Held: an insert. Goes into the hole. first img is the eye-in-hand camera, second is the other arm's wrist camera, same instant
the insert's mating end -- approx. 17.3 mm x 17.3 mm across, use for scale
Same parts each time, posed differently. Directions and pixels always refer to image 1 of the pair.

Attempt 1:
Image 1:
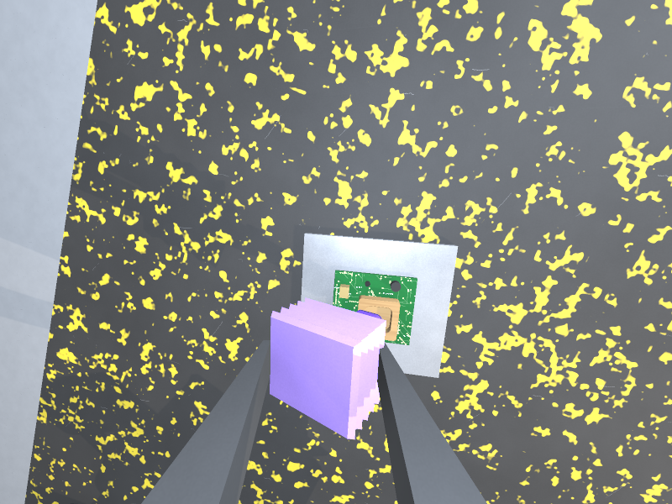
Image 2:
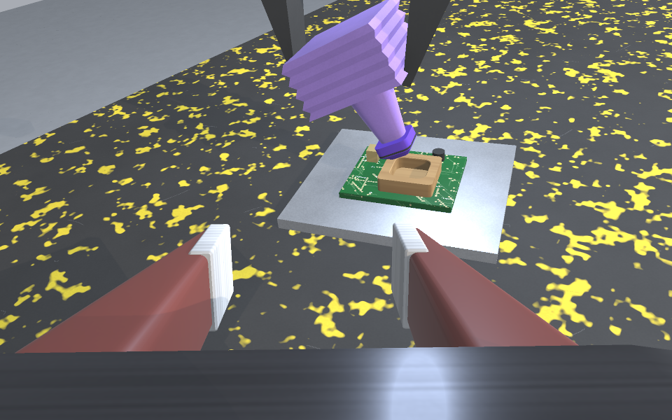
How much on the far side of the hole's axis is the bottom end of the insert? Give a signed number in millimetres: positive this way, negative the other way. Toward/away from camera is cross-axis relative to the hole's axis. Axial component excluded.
-1

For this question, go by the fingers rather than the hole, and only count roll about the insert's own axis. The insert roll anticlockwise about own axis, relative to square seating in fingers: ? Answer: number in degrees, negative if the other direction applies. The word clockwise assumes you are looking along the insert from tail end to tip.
-1.3

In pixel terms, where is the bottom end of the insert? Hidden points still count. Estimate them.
(370, 323)

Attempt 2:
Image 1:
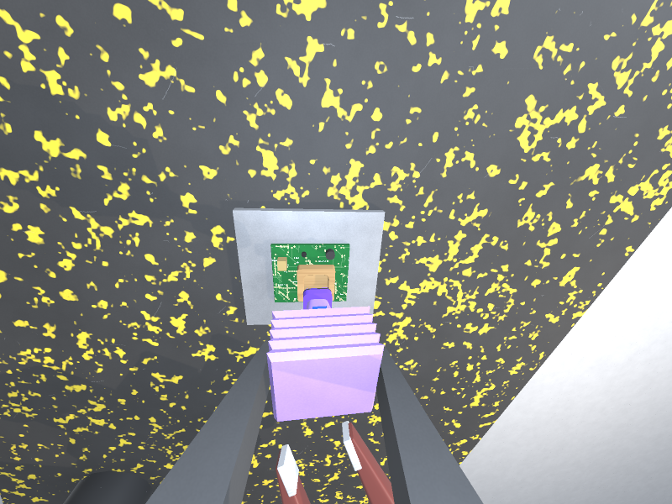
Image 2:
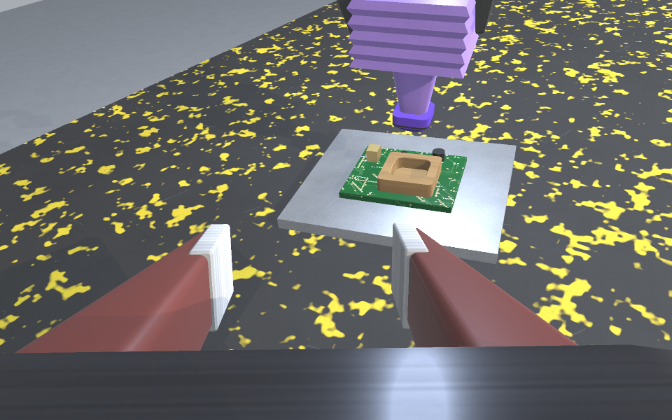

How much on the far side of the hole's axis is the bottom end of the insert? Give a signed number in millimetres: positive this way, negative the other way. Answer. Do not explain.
-5

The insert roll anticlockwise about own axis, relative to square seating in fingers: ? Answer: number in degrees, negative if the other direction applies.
-0.4

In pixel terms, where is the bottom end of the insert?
(316, 295)

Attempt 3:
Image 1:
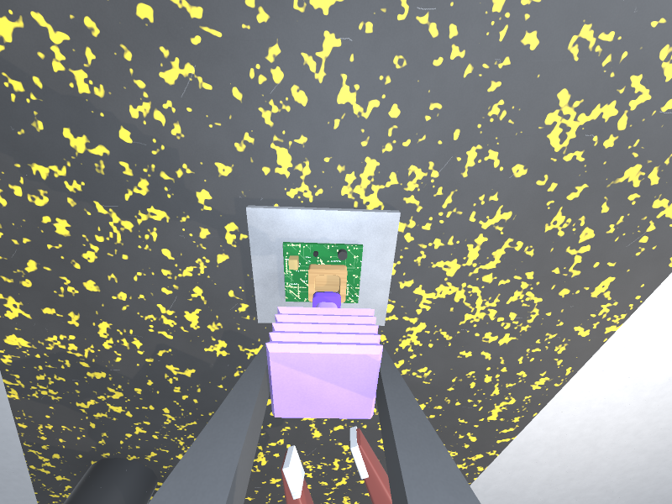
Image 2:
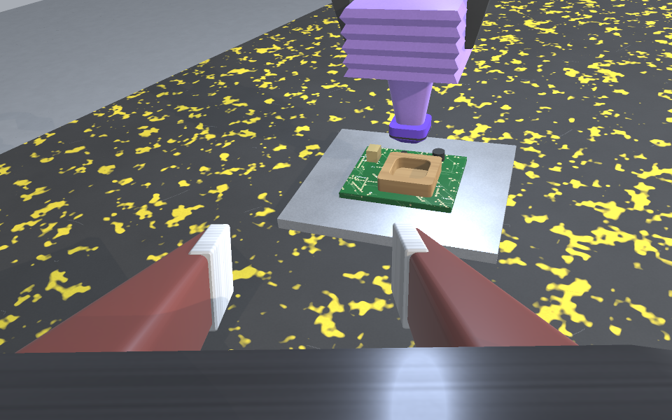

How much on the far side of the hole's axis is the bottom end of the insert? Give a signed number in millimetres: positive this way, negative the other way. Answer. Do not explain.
0

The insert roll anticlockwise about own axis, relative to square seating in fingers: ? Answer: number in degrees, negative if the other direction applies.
0.0

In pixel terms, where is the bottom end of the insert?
(326, 299)
